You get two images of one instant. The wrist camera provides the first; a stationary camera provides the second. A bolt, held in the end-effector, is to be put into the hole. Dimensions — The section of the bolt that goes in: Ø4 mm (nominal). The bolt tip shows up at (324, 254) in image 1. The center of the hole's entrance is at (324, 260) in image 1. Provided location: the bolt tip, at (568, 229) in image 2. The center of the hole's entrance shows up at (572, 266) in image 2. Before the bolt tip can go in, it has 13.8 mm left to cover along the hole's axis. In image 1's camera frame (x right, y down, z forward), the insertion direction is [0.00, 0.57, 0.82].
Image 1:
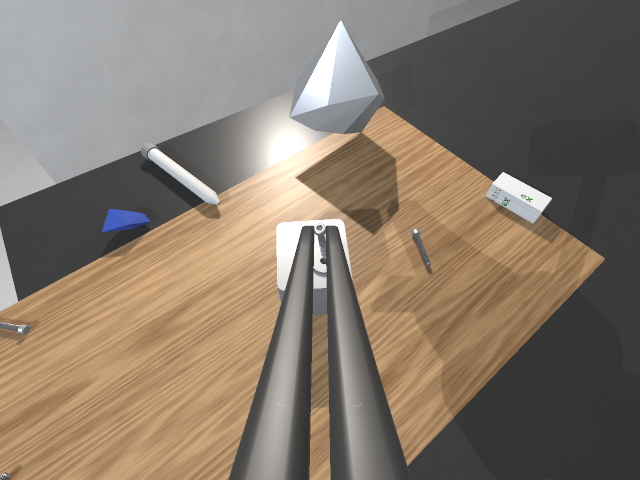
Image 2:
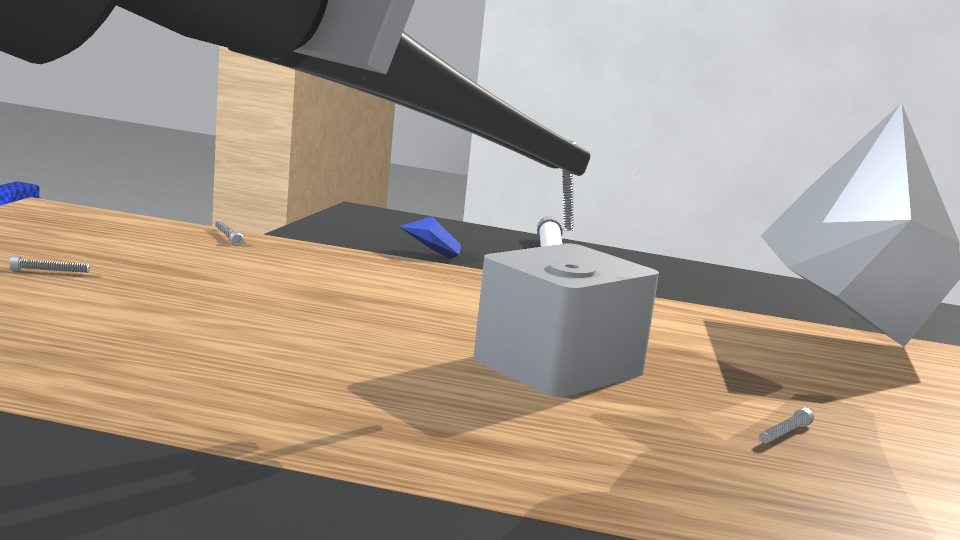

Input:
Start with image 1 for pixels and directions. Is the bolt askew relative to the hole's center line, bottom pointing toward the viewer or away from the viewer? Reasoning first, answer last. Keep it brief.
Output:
Bottom at (324, 254)
30 mm back along its center line: (319, 228)
If it were straight, that would be at (325, 223)
The difference has a component of 5.2 px toward the viewer
At about 1.56 px/mm, that's 5.2 / 1.56 = 3.3 mm
Its top leans asin(3.3 / 30) = 6° that way, so its bottom points away from the viewer
=> away
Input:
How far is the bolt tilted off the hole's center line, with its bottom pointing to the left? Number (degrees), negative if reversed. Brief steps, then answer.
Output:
Bottom at (324, 254)
30 mm back along its center line: (319, 228)
If it were straight, that would be at (325, 223)
The difference has a component of 5.1 px to the left
At about 1.94 px/mm, that's 5.1 / 1.94 = 2.6 mm
Its top leans asin(2.6 / 30) = 5° that way, so its bottom points to the right
=> -5
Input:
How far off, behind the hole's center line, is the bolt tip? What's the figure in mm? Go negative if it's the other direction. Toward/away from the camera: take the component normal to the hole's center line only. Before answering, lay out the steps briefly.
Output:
Image 1: bottom at (324, 254), hole at (324, 260)
Image 2: bottom at (568, 229), hole at (572, 266)
Let g be the gap along the axis, d the offset away from image 1's camera, and s the offset to the right in image 1
s ≈ 0.1 mm
In image 1 it looks 3.7 mm out along the axis: 0.52 g + 0.85 d = 3.7
In image 2 it looks 12.6 mm out along the axis: 0.97 g + 0.17 d - 0.18 s = 12.6
Solving: g = 13.7 mm, d = -4.0 mm
=> -4.0
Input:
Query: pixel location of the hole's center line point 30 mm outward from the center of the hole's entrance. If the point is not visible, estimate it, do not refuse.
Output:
(324, 232)
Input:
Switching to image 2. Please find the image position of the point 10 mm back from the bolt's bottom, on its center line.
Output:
(568, 201)
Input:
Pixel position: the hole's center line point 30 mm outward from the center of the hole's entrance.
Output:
(582, 183)
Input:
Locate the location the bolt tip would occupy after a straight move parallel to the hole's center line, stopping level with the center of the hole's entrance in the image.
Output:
(563, 267)
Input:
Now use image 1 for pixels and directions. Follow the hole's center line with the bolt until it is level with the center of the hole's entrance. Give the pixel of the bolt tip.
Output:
(324, 266)
